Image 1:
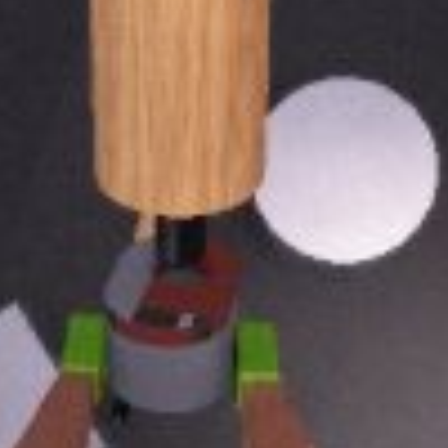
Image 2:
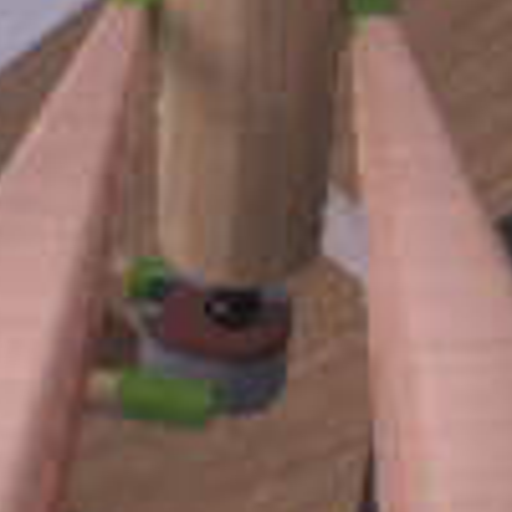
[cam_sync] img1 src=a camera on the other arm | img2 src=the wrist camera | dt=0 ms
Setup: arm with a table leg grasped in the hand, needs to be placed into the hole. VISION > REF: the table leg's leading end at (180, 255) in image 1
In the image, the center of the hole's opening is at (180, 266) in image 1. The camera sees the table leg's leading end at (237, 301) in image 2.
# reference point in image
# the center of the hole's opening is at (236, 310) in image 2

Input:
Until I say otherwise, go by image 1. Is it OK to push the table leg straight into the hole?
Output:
Yes. It's lined up and straight, so slide it straight in.
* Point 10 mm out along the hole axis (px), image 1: (180, 214)
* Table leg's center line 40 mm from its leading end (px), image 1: (179, 22)
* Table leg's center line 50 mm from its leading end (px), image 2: (249, 56)
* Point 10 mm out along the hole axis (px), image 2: (238, 268)
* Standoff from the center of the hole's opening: 2.2 mm
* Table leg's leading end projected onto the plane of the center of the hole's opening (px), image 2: (236, 309)
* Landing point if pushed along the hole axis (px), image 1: (180, 266)
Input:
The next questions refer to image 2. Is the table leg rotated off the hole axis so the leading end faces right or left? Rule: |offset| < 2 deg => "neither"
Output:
neither
